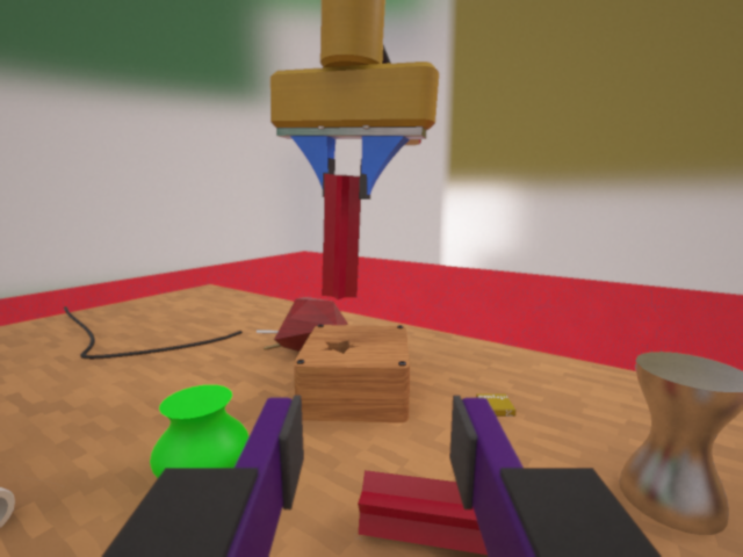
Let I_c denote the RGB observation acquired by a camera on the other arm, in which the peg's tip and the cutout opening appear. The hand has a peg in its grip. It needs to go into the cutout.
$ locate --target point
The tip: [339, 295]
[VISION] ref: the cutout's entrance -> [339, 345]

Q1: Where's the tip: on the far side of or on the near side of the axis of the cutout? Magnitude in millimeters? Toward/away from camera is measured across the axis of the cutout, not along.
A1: Unclear from this view: somewhere between 6 mm to the near side and 5 mm to the far side. I'd look again from closer, or from another side.
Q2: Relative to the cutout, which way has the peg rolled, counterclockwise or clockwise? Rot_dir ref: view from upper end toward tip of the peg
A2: Clockwise
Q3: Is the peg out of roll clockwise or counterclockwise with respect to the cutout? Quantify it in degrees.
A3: Clockwise, 17°
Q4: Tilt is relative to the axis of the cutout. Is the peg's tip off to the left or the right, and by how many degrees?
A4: The left, 3°
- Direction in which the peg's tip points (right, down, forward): [-0.05, 0.98, 0.21]
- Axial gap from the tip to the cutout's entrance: 42 mm
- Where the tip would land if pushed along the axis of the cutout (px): [341, 346]
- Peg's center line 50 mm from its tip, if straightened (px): [338, 231]
